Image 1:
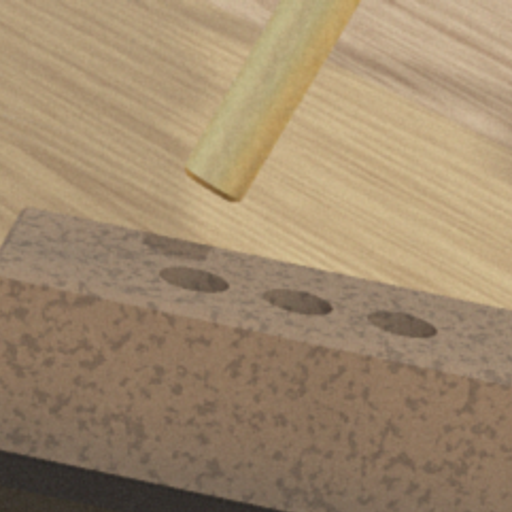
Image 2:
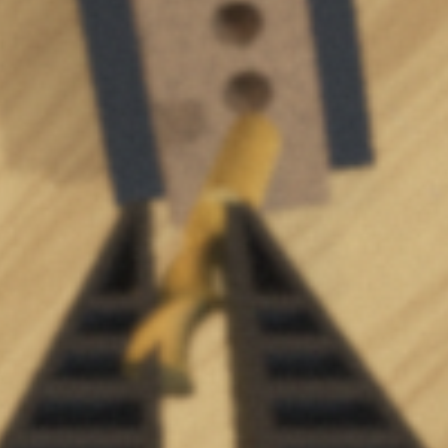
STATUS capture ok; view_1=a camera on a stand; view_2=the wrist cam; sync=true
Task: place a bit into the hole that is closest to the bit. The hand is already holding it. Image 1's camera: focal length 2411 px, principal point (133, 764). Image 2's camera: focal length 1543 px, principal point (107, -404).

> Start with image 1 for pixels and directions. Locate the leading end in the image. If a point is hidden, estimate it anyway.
(209, 188)

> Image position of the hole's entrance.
(194, 279)

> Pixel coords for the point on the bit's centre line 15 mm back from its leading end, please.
(296, 41)

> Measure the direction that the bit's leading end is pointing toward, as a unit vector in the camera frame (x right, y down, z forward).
[-0.51, 0.81, 0.28]

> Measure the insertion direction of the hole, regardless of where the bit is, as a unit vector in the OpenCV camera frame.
[-0.18, 0.85, 0.49]

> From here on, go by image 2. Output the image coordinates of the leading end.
(254, 138)

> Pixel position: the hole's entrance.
(247, 93)

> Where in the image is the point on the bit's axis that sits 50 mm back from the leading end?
(181, 321)

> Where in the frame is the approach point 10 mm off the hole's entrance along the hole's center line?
(258, 143)

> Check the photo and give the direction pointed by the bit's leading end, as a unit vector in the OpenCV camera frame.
[0.22, 0.03, 0.98]

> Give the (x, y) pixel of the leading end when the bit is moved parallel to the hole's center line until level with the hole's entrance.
(245, 95)

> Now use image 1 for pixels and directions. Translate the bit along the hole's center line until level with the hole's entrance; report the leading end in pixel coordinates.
(191, 277)

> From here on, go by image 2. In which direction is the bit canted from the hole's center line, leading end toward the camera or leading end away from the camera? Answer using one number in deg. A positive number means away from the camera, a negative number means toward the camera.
20

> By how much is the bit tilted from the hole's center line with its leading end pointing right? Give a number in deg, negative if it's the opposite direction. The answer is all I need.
11

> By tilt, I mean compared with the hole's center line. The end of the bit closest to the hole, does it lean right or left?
It leans right.

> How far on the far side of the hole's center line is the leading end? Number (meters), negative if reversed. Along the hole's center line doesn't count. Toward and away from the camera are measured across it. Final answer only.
0.0002

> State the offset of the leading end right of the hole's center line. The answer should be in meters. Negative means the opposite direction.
-0.0004

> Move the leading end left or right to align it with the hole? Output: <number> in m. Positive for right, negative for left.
0.0004

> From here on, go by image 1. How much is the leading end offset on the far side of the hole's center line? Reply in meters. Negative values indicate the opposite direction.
0.0004

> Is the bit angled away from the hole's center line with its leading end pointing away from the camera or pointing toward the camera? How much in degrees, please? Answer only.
Toward, 12°

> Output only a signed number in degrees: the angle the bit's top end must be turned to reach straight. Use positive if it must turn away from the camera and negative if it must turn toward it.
-12
